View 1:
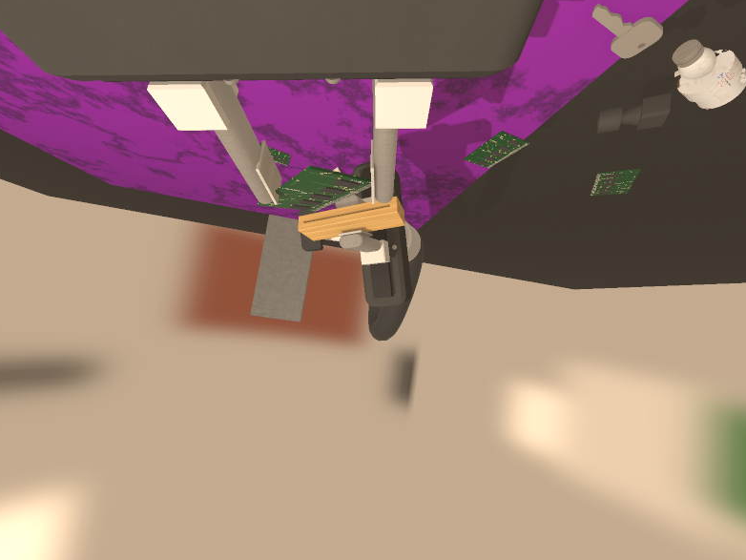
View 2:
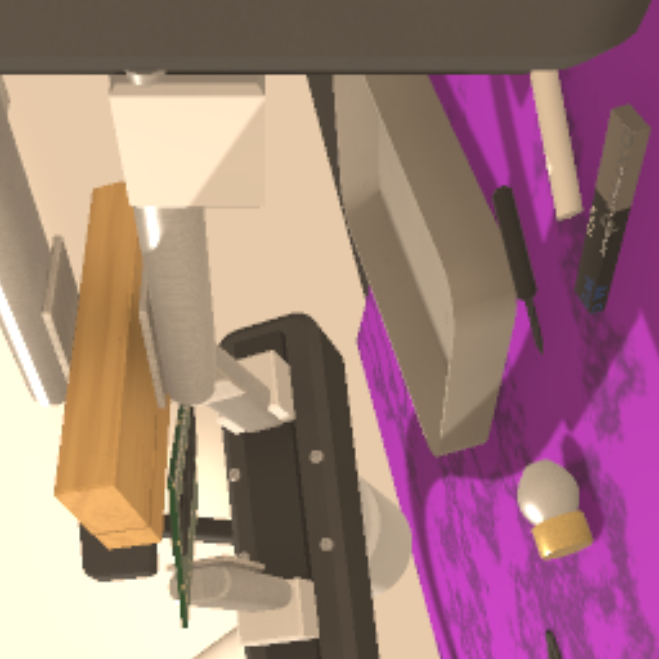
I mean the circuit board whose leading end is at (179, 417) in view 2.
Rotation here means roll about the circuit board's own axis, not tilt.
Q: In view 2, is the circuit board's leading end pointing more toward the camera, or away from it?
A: Toward
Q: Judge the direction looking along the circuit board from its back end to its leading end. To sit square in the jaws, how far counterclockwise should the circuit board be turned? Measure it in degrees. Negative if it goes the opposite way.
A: -6
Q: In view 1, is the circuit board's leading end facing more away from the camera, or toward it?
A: Away
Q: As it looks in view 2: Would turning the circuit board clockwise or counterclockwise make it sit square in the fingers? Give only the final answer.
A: Counterclockwise
